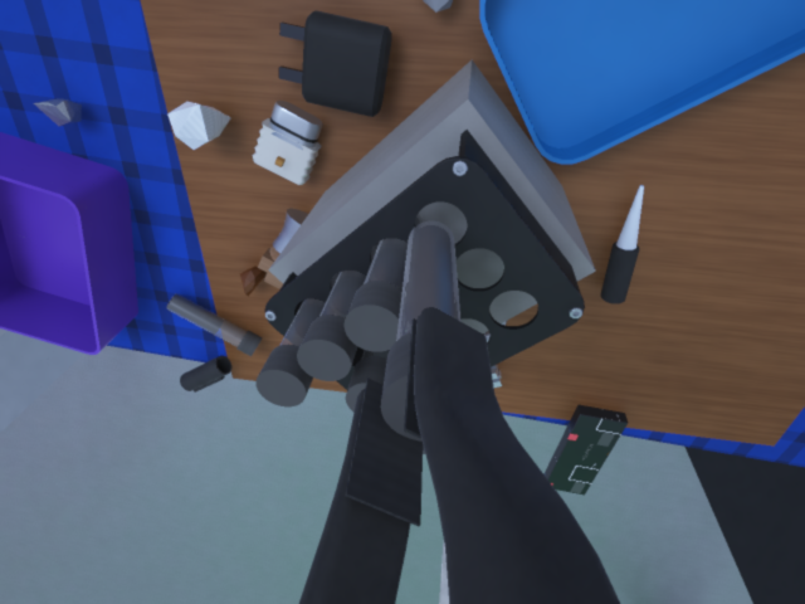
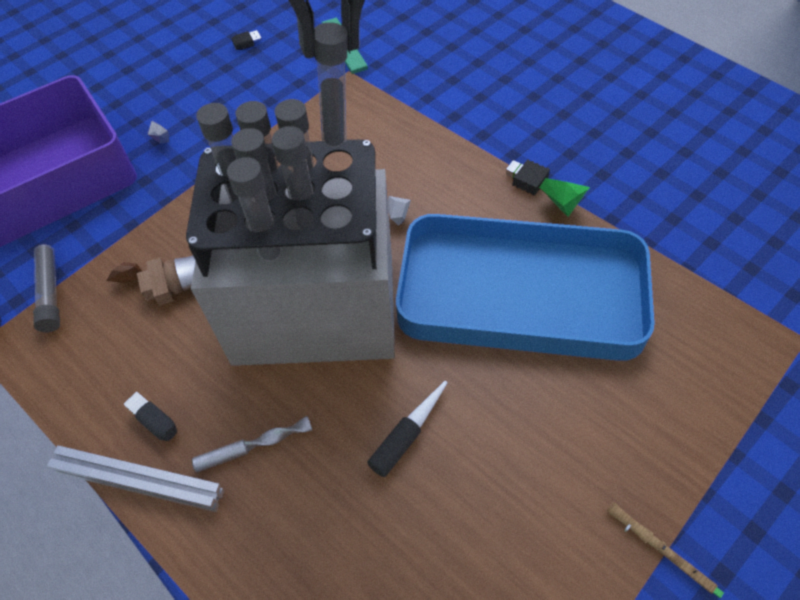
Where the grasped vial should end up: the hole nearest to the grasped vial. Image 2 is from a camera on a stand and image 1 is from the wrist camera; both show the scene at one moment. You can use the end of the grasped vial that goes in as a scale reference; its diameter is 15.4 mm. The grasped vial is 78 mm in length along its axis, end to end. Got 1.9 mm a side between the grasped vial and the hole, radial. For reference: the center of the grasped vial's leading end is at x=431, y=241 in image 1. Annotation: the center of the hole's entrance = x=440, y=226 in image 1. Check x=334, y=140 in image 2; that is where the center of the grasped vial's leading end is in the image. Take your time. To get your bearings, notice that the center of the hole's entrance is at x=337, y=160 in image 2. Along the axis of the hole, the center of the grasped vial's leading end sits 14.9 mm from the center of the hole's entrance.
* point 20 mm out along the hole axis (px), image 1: x=436, y=253
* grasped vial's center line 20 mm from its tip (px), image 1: x=430, y=269
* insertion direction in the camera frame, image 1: [0.14, -0.57, 0.81]
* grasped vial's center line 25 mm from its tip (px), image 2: x=332, y=109
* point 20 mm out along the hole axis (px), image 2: x=334, y=137
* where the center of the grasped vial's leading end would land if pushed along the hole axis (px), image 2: x=336, y=157
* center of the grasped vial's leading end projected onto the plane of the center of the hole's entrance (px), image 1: x=434, y=222
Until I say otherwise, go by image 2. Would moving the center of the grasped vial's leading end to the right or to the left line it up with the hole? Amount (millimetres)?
0 mm
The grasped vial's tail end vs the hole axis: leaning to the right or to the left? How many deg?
5 degrees right
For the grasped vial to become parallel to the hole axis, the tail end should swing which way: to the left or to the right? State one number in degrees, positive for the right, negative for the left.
-5
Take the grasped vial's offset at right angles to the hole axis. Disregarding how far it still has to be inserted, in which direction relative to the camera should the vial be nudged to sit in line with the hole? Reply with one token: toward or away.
toward
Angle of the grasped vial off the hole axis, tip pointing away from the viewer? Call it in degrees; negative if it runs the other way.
1
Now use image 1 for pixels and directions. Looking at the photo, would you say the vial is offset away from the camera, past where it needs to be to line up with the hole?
No
